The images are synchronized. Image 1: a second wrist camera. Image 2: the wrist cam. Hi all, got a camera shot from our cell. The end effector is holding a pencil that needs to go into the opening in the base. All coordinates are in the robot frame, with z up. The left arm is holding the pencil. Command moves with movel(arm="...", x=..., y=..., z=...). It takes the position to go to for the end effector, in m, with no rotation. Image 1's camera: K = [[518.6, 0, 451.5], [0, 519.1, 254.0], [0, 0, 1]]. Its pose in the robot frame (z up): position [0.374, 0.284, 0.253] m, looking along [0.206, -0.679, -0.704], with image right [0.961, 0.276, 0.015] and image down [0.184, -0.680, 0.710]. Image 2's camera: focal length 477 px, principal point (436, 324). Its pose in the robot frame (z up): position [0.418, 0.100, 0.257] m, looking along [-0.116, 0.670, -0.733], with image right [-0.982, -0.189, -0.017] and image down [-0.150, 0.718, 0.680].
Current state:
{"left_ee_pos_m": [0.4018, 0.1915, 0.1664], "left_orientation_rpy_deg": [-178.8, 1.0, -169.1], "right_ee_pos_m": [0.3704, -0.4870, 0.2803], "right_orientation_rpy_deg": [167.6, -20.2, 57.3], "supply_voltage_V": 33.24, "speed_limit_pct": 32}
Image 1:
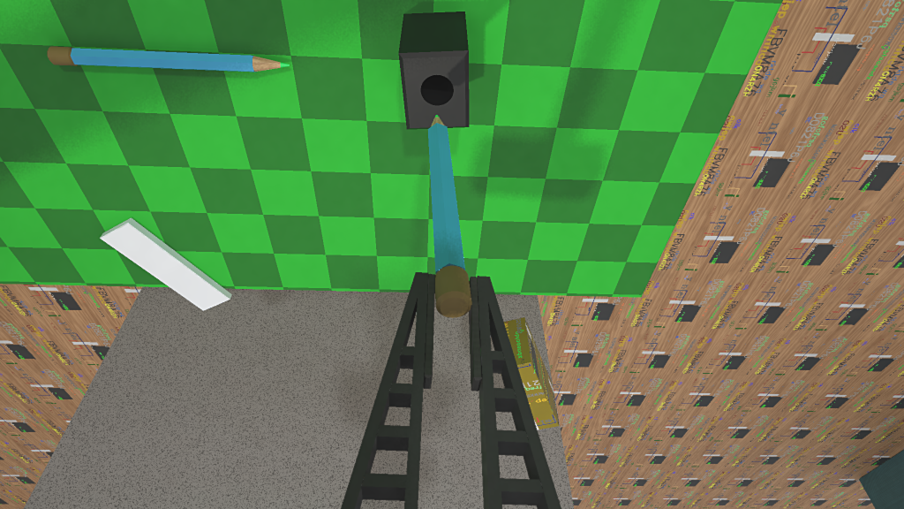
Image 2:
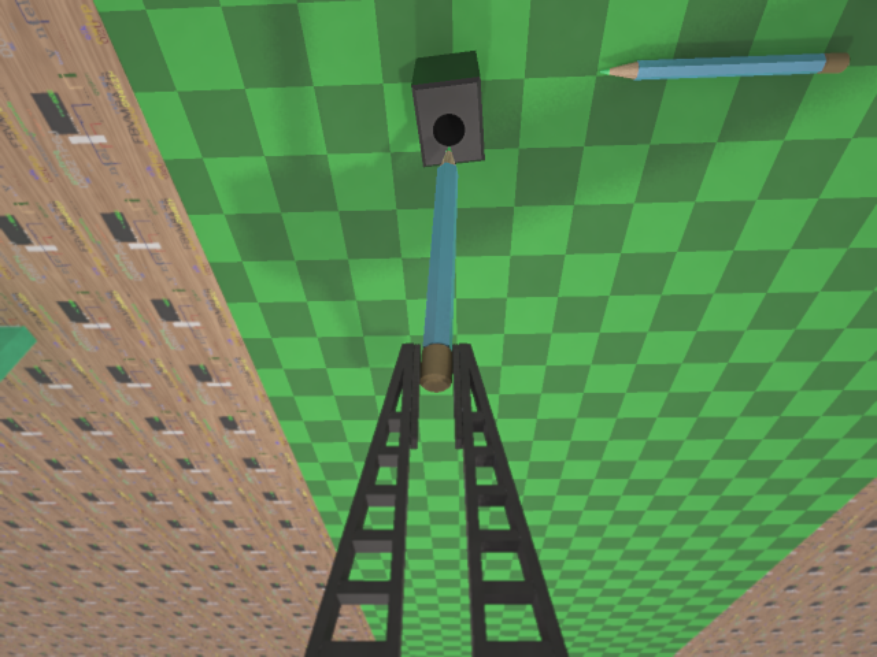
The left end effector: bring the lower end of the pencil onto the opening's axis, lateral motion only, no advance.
movel(arm="left", x=0.4018, y=0.1920, z=0.1664)
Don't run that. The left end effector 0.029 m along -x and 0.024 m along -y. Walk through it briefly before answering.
Now at [0.4018, 0.1915, 0.1664]
Move by [-0.0290, -0.0240, 0.0000]
x: 0.4018 - 0.0290 = 0.3728
y: 0.1915 - 0.0240 = 0.1675
z: 0.1664 + 0.0000 = 0.1664
=> movel(arm="left", x=0.3728, y=0.1675, z=0.1664)
